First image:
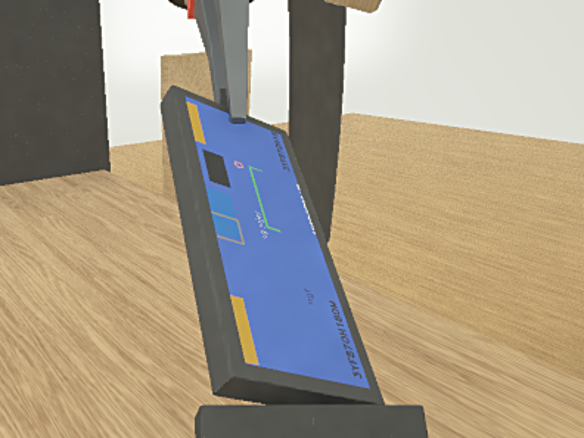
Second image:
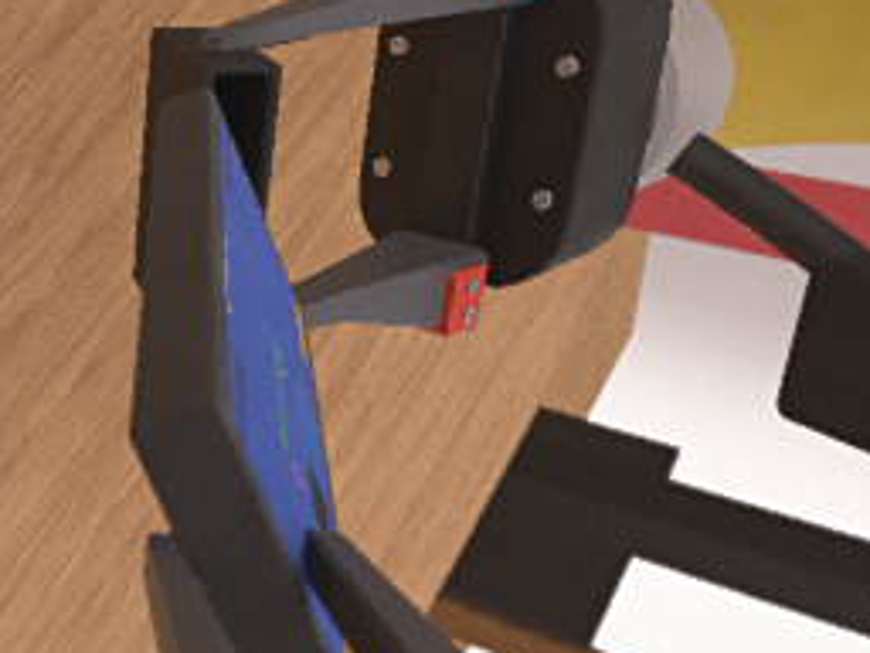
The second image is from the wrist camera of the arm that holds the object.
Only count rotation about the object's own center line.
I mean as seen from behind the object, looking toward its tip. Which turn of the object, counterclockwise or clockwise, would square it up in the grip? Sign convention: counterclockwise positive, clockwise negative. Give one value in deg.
-27
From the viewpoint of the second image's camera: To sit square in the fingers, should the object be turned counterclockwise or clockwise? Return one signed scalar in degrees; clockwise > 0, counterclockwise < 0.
27
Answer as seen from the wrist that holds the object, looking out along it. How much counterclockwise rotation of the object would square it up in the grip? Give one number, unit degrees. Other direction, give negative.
-27
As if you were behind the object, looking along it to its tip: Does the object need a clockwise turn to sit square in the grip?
yes
